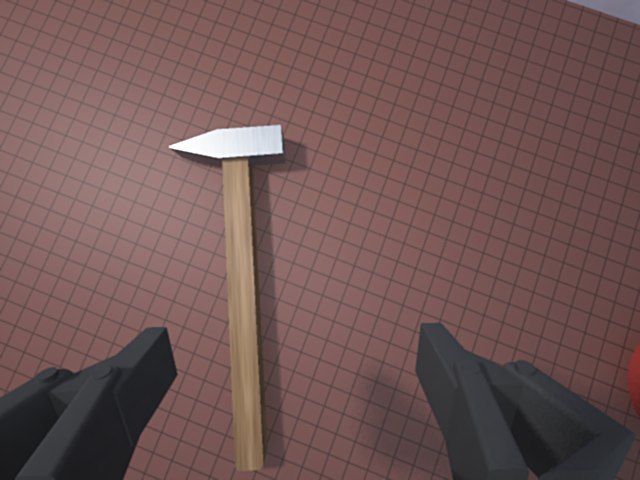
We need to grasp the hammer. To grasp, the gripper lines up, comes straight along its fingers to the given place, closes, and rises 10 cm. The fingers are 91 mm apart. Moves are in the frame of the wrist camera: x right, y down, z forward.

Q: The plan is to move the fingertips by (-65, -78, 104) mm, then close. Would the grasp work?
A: Yes.
